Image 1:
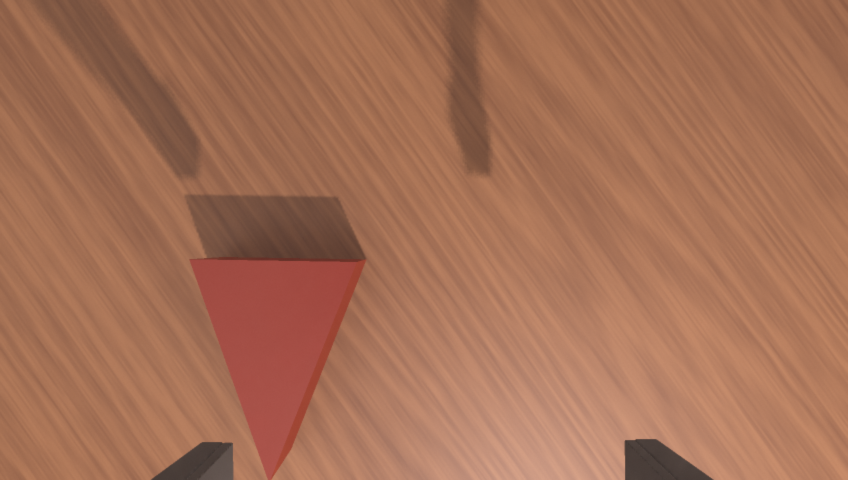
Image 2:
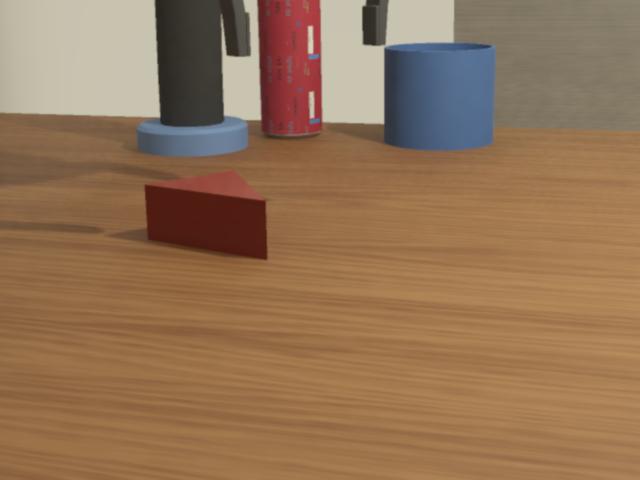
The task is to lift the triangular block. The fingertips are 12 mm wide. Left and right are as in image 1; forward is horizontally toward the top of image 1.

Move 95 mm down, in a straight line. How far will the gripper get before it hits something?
About 68 mm

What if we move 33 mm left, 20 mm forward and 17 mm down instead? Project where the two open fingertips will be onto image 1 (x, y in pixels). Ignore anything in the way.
(122, 358) and (463, 355)
